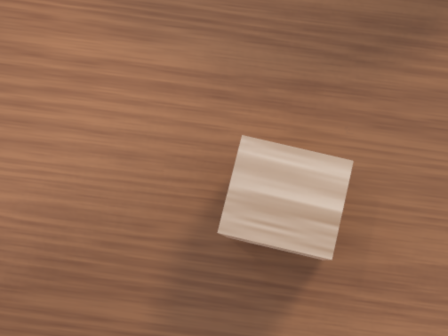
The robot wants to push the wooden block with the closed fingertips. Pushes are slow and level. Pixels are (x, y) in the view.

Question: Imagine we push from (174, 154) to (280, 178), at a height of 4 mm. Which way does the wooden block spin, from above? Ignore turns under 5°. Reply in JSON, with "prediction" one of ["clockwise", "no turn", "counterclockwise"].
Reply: {"prediction": "clockwise"}

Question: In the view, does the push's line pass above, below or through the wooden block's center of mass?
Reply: Above it

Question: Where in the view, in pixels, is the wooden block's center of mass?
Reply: (285, 202)

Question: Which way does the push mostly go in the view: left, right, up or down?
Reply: right
